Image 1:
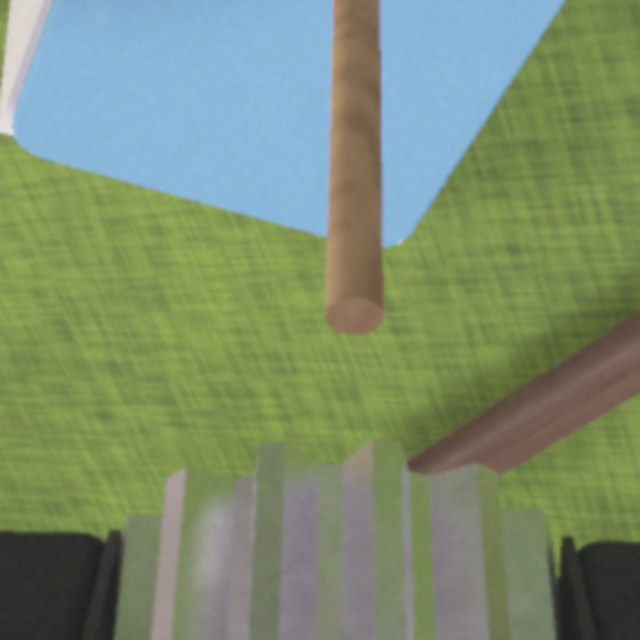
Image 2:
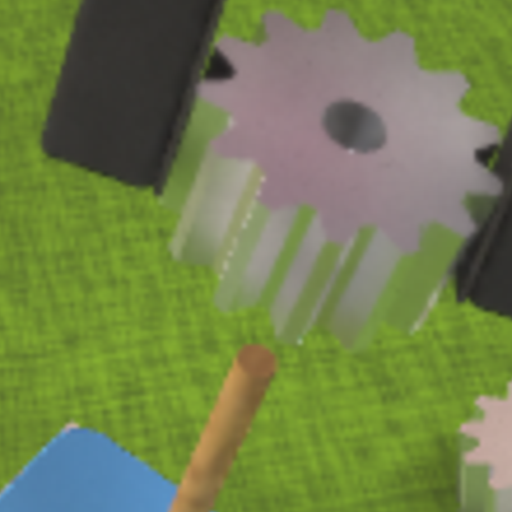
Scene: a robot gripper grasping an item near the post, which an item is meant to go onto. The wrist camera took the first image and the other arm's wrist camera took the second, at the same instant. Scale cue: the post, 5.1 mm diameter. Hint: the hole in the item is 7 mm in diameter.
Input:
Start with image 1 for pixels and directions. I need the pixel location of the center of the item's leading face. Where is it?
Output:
[338, 559]
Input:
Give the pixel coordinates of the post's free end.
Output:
[354, 316]
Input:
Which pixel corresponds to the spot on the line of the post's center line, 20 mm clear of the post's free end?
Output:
[352, 523]
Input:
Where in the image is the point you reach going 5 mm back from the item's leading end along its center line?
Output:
[338, 621]
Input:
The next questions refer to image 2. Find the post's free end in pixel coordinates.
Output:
[257, 360]
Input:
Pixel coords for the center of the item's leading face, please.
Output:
[306, 230]
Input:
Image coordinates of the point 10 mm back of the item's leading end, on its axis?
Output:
[336, 165]
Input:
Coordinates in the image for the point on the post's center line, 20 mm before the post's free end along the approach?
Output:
[308, 247]
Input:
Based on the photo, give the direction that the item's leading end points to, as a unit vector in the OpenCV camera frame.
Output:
[-0.27, 0.48, 0.84]
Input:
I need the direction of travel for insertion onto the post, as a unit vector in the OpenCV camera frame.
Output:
[-0.26, 0.49, 0.83]
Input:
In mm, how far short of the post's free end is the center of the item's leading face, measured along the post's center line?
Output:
22.8 mm
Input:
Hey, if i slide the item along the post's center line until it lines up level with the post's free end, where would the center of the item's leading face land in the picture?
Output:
[248, 361]
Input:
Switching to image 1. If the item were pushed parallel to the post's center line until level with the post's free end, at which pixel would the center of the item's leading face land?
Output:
[341, 320]
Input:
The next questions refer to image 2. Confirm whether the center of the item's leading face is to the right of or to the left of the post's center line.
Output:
left
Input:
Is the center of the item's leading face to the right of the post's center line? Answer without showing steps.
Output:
no
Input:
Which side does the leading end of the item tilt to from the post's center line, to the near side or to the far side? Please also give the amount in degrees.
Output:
1° to the far side
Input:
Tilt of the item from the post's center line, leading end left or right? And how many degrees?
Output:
1° left
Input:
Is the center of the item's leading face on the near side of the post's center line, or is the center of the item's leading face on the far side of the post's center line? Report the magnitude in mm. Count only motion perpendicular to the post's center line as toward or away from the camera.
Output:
0.7 mm to the near side
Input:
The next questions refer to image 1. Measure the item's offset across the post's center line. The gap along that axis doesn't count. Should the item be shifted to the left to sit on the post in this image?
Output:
No
